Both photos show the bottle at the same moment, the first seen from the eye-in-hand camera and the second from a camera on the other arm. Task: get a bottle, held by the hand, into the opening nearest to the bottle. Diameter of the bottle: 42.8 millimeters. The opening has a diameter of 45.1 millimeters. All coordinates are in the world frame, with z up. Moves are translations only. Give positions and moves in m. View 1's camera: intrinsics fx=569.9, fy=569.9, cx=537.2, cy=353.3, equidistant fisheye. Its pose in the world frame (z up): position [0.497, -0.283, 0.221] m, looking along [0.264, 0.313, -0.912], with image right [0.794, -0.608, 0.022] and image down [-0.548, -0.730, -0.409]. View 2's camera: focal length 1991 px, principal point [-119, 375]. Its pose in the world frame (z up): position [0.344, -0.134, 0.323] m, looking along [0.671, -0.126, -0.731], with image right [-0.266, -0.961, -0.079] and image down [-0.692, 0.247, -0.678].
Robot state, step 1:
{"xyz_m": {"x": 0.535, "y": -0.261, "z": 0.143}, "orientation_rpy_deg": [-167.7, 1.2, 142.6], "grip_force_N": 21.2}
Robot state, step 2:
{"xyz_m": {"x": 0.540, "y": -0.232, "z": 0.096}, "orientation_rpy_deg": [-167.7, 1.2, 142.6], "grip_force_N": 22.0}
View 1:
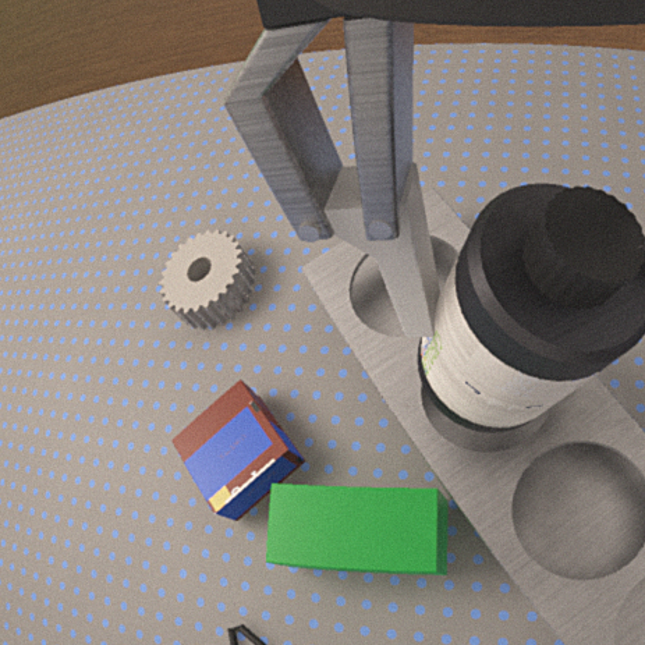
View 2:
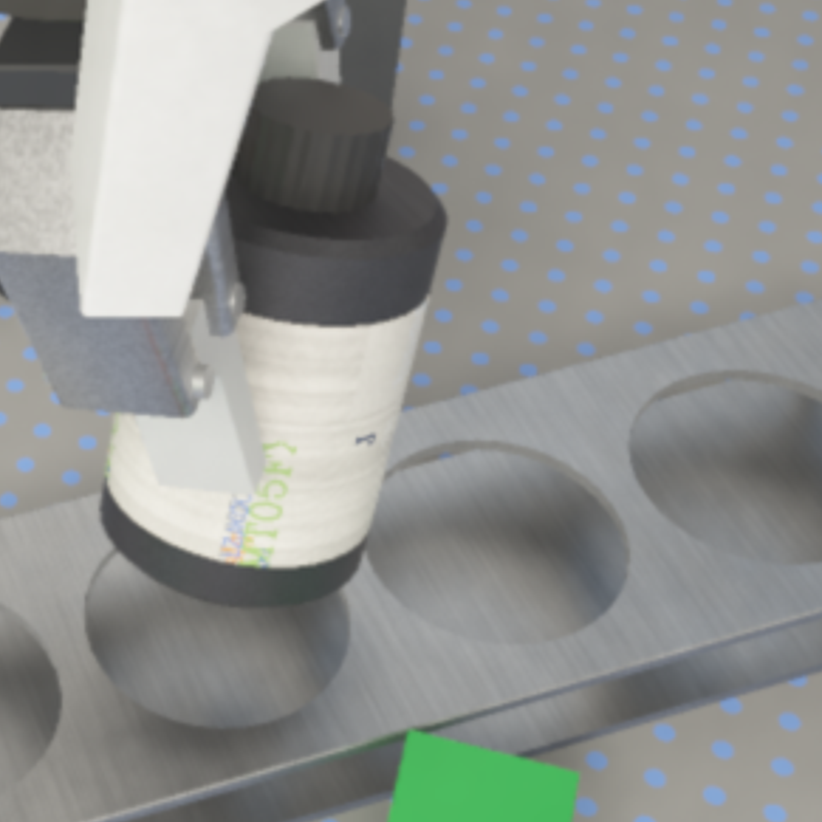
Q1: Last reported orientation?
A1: [-167.7, 1.2, 142.6]
